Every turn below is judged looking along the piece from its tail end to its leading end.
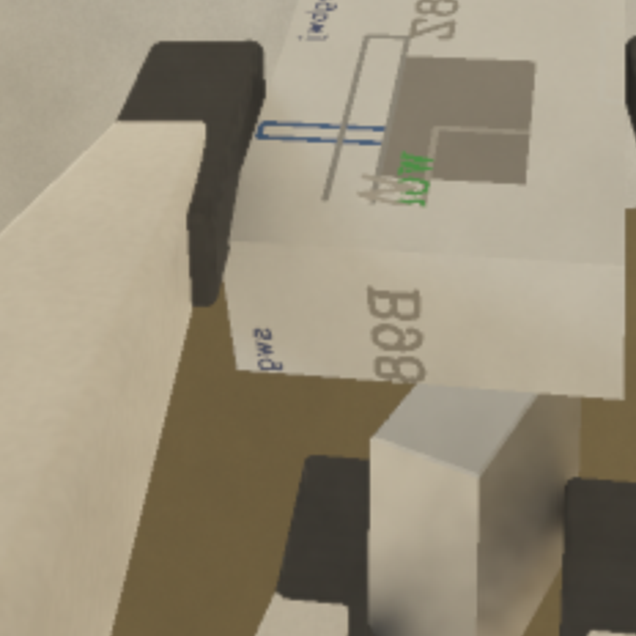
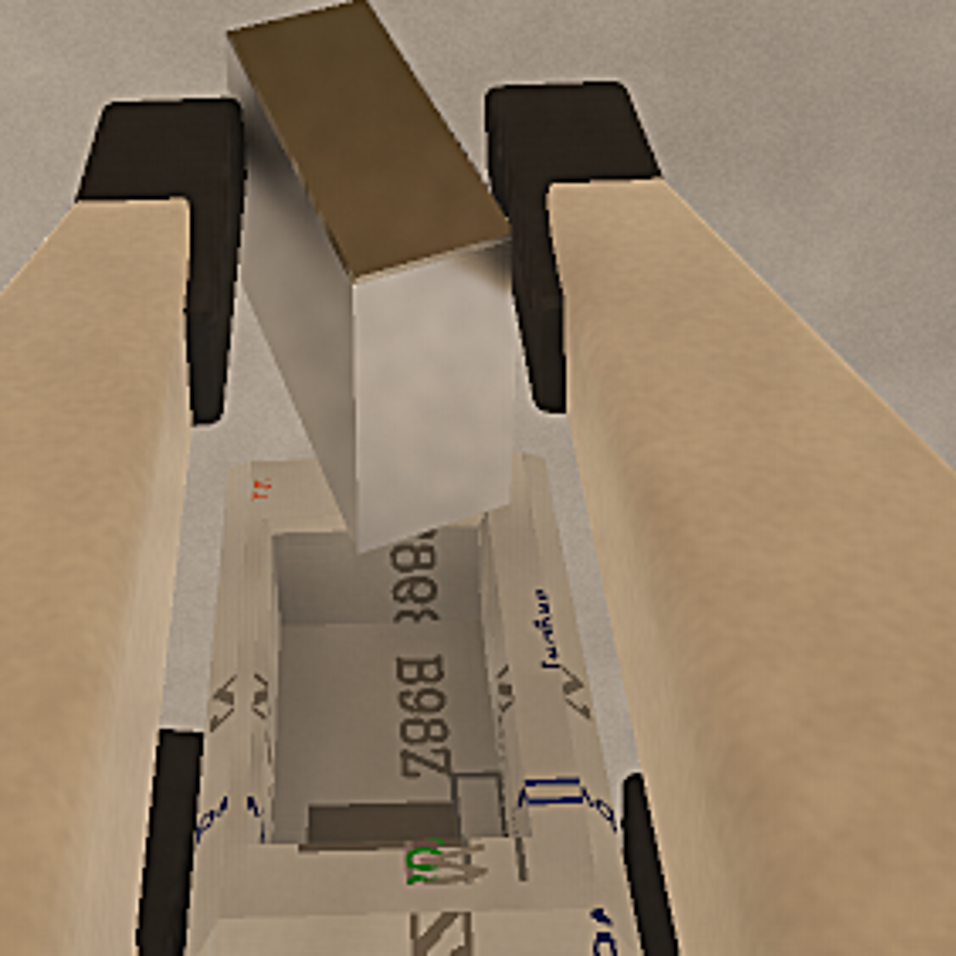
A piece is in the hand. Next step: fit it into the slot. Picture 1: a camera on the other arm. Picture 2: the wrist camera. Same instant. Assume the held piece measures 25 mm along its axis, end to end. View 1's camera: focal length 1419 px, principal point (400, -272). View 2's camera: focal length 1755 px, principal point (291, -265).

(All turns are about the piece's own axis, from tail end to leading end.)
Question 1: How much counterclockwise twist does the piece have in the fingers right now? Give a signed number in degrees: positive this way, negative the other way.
19

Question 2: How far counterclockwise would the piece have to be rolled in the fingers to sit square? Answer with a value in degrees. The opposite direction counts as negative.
-19
